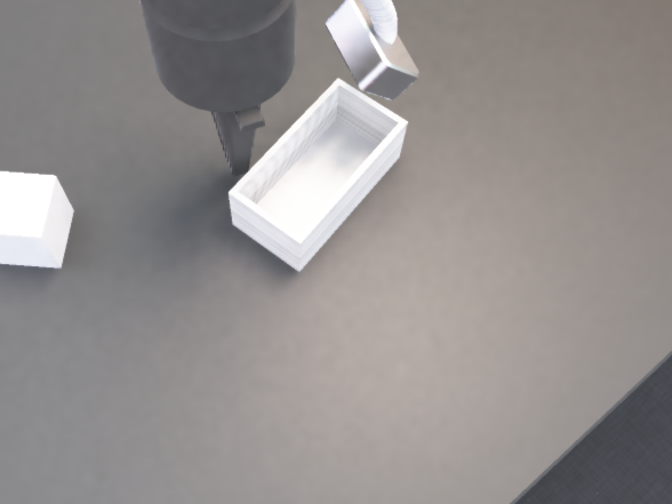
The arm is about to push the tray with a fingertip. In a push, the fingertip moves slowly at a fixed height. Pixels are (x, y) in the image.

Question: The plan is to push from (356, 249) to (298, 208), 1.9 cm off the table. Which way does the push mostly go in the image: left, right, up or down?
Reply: left

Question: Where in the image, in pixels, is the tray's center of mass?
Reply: (318, 177)

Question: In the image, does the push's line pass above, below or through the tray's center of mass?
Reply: Below it

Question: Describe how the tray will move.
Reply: It slides, and turns clockwise by about 25° (seen from above).
